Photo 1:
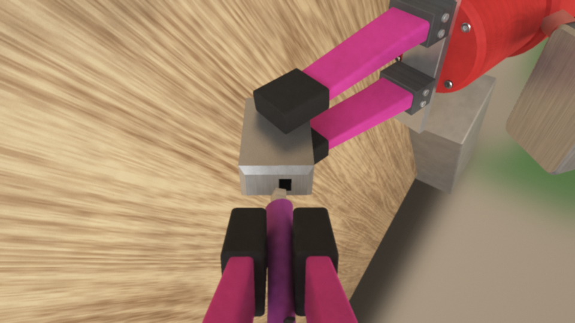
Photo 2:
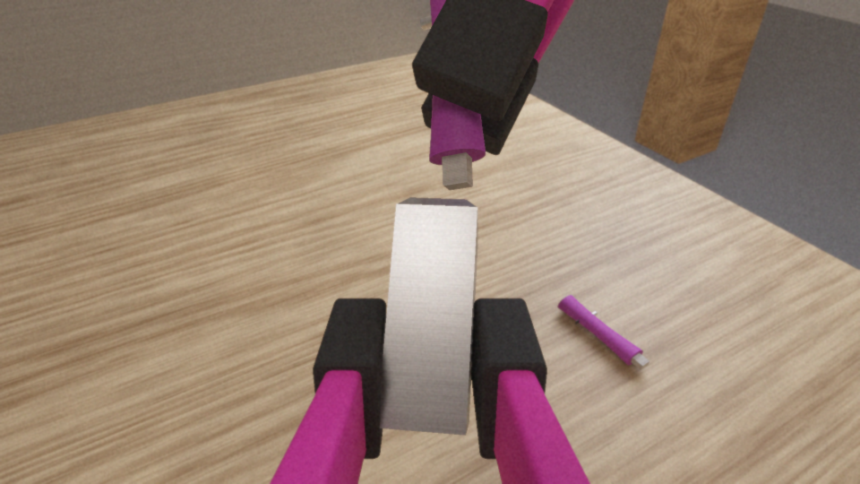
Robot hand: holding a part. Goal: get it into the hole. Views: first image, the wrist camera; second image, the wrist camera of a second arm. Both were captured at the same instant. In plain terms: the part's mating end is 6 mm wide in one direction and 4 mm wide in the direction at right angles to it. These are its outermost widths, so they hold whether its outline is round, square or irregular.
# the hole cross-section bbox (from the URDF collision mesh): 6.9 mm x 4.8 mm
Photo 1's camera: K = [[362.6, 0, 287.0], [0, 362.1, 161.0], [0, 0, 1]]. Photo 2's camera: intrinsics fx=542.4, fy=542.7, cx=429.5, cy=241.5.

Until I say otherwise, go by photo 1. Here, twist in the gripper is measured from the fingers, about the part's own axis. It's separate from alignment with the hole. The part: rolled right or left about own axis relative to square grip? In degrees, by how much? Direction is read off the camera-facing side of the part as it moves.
18 degrees right
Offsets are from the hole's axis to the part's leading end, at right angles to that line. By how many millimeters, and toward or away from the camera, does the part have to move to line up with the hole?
3.2 mm away from the camera.
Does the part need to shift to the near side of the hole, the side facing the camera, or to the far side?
far
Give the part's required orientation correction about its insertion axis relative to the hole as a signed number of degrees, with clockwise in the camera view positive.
-18°
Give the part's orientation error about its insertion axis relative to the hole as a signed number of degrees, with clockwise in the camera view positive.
18°
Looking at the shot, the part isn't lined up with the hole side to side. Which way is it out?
Left
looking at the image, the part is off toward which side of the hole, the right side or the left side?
the left side
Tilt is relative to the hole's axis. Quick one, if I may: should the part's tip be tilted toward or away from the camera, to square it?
Away
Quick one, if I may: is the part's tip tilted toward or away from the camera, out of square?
Toward
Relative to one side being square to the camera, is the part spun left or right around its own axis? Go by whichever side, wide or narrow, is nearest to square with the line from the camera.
Right
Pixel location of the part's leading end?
(278, 193)
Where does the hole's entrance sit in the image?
(285, 185)
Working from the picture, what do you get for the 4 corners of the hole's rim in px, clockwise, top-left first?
(278, 178), (291, 178), (291, 190), (278, 190)
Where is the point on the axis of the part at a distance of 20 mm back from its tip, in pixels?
(279, 242)
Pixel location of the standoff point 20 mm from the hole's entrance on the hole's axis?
(285, 228)
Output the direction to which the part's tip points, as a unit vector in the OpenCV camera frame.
[-0.04, -0.76, 0.65]
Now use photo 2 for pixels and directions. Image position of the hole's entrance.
(441, 210)
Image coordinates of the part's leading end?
(457, 186)
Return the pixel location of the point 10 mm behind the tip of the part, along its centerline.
(456, 146)
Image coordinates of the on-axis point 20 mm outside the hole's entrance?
(447, 128)
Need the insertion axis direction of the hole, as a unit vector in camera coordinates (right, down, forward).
[-0.07, 0.97, -0.24]
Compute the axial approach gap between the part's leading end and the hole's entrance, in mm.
6.8
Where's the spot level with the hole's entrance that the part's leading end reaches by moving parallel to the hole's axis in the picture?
(456, 214)
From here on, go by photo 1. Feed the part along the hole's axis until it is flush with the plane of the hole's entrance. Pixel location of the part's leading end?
(278, 179)
